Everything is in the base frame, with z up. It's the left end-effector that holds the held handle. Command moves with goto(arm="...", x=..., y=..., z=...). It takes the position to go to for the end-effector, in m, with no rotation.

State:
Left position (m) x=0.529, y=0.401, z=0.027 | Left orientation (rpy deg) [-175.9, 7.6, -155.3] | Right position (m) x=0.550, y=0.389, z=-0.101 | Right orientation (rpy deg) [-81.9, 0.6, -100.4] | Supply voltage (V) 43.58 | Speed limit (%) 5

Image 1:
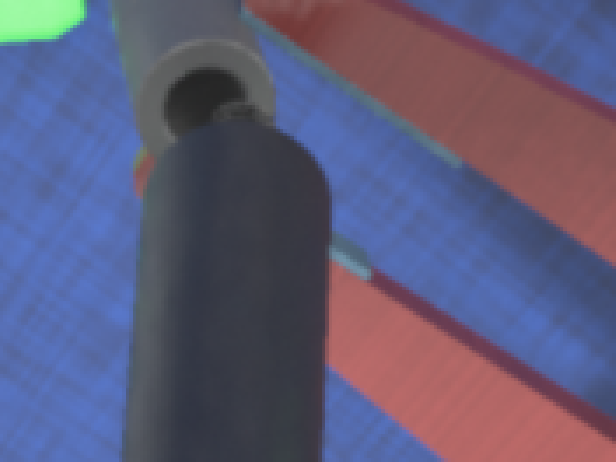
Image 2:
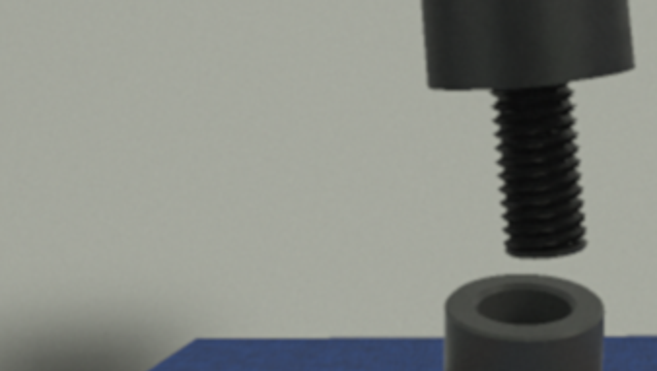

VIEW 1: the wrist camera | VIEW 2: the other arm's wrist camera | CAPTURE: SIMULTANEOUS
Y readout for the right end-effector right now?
0.389
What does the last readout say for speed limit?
5%
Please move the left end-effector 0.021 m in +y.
goto(arm="left", x=0.529, y=0.422, z=0.027)
